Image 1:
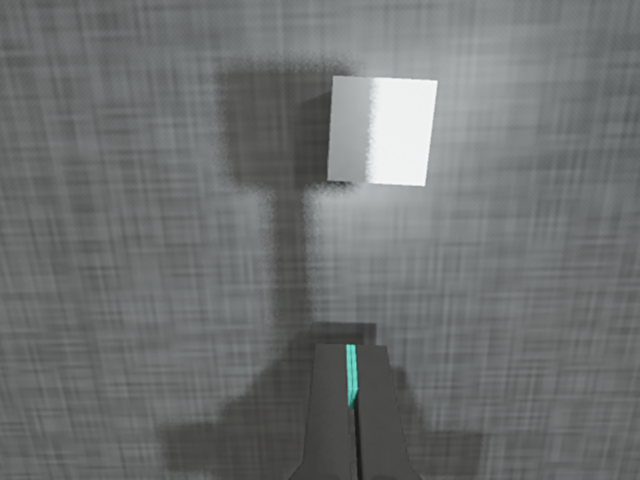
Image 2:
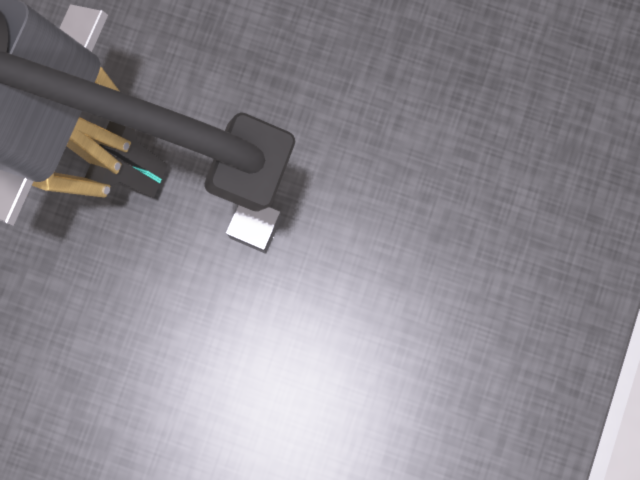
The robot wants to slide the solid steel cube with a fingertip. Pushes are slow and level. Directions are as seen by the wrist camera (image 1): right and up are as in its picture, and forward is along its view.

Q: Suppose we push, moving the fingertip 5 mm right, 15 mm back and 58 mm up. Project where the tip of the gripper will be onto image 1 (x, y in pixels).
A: (371, 167)

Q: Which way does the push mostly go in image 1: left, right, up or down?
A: up

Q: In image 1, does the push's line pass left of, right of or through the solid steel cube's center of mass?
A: Through it

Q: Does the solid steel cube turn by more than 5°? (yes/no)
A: no

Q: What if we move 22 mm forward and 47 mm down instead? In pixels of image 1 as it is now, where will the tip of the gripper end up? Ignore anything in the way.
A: (344, 459)

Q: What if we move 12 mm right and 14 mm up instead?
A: (385, 311)

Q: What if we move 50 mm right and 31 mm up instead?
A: (503, 259)
